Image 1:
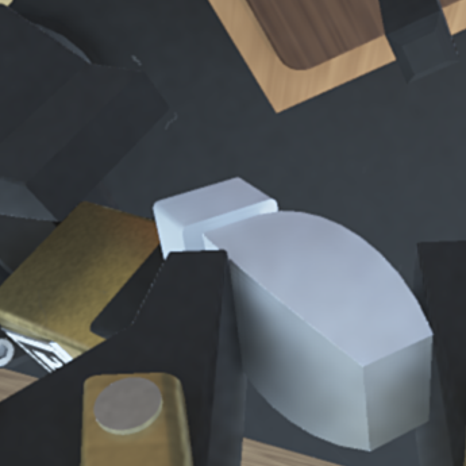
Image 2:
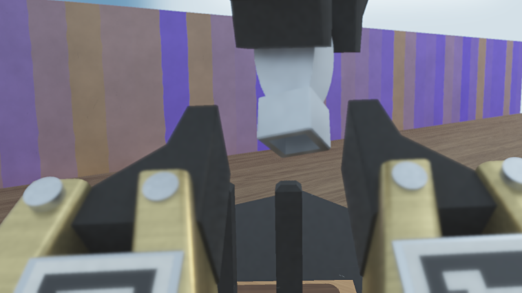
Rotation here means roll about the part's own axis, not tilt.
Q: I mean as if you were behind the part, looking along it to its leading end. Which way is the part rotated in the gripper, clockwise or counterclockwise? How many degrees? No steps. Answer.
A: counterclockwise, 4°
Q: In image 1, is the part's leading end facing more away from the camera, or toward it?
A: away
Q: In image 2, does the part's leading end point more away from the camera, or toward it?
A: toward
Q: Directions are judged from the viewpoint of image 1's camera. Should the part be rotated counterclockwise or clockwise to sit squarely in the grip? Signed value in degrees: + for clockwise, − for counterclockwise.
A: +4
